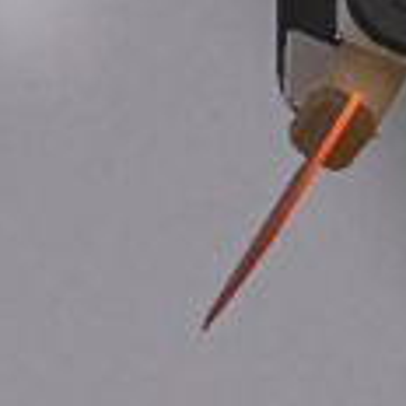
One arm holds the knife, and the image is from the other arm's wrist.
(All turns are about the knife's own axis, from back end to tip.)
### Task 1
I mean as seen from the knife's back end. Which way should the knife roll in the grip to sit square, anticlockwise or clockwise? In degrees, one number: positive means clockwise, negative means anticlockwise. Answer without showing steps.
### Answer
-4

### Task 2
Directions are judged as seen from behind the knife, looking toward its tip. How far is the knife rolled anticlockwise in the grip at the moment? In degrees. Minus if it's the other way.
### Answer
-4

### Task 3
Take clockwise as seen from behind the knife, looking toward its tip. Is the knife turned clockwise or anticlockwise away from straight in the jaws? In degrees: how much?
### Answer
4 deg clockwise
